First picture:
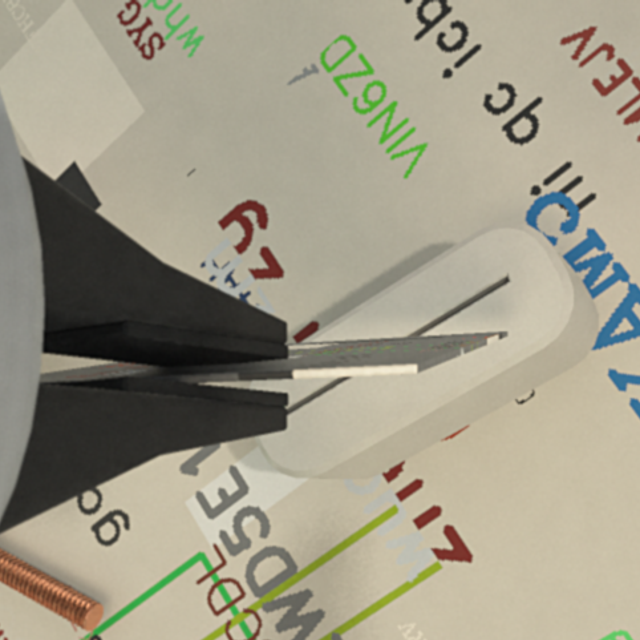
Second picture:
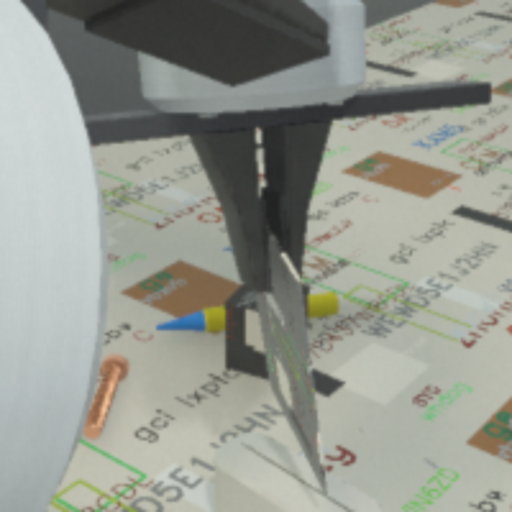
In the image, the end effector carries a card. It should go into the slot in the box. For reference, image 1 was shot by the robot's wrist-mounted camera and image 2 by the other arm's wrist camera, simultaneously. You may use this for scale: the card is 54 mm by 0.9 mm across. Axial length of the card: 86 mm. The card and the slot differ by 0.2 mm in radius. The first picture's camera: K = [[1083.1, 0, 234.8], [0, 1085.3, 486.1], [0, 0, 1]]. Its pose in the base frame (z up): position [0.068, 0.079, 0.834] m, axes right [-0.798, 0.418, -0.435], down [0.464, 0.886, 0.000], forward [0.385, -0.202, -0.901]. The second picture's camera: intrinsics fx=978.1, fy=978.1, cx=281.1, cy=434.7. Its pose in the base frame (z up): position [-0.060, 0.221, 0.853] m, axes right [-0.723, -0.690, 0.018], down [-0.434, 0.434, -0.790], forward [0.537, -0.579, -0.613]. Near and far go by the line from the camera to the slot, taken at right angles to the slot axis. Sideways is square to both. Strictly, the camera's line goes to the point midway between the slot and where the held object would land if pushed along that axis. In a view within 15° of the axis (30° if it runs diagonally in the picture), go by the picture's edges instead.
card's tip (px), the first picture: (355, 342)
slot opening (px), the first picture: (383, 353)
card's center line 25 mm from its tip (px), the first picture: (318, 349)
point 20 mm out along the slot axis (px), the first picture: (349, 340)
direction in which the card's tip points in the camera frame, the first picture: [0.34, -0.17, 0.93]
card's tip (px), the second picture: (297, 438)
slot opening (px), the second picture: (295, 476)
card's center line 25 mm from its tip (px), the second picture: (289, 385)
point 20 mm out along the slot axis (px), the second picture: (297, 431)
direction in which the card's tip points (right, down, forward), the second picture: [0.11, 0.69, 0.72]
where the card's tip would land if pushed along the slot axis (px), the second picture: (296, 476)
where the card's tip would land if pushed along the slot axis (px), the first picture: (384, 352)

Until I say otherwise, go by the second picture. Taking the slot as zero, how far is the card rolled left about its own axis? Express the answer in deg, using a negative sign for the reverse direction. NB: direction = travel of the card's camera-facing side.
28

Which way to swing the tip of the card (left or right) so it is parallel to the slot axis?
left

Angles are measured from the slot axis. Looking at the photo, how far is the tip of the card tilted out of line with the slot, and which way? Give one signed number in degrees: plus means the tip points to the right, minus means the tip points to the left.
7°

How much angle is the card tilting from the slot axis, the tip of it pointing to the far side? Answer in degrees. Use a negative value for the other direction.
9

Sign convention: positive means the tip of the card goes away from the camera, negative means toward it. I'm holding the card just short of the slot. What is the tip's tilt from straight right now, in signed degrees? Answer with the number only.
9
